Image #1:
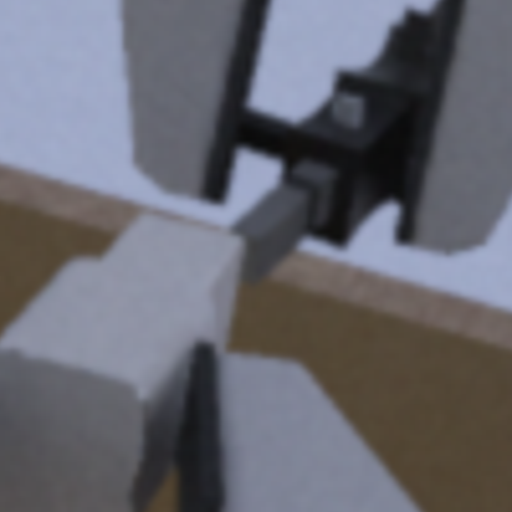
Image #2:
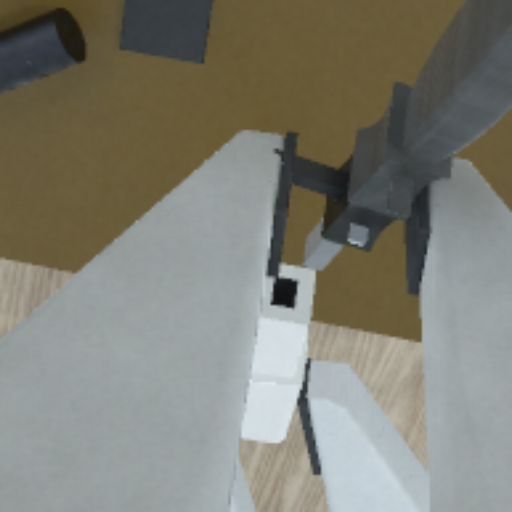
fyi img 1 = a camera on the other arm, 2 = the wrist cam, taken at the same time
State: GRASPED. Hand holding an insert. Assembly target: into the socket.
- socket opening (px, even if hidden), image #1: (181, 284)
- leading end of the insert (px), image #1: (242, 257)
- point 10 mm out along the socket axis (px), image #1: (215, 240)
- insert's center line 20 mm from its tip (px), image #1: (352, 155)
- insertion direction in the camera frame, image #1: [-0.28, 0.40, -0.87]
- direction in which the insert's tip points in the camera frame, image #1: [-0.50, 0.48, -0.72]
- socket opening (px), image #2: (284, 292)
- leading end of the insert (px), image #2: (313, 254)
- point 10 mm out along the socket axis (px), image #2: (296, 249)
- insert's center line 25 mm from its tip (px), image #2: (387, 169)
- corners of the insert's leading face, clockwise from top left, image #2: (306, 237), (324, 243), (320, 271), (301, 266)
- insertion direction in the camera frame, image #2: [-0.20, 0.62, 0.76]
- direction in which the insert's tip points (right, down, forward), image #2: [-0.39, 0.43, 0.81]
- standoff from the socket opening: 9.0 mm
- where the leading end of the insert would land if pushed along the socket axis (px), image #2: (302, 293)
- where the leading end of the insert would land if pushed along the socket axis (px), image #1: (213, 297)

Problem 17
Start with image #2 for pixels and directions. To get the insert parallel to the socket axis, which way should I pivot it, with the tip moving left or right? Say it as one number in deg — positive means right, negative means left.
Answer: 13.2

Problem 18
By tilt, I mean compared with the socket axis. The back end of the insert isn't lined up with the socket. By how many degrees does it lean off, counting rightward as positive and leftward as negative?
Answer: +13.2°

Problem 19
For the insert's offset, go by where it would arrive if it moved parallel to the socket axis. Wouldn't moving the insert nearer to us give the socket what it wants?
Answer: Yes

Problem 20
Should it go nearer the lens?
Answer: Yes

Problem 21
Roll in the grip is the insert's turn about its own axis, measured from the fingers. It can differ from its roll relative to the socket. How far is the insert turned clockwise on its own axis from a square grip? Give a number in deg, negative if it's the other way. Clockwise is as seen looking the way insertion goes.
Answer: 2.0

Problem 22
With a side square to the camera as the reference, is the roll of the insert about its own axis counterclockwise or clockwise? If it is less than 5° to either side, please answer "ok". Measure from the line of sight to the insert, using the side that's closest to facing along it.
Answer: counterclockwise

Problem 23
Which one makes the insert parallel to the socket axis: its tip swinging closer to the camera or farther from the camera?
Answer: closer

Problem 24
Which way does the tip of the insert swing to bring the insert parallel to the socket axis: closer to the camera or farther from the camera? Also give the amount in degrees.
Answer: 8.6° closer

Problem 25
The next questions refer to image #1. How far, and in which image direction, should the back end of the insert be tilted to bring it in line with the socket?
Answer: 13.5° to the left
